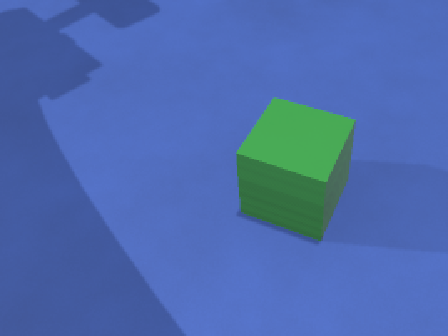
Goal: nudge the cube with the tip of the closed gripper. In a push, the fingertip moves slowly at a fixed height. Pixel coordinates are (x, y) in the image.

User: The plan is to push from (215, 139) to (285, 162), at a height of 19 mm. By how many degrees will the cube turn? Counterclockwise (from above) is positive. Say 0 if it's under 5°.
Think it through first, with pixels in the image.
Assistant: In the image, it goes mostly right.
The center of mass is at (296, 167).
The push's line passes through the center of mass.
Pushing right, through the center of mass, slides it with almost no turn.
Answer: 0
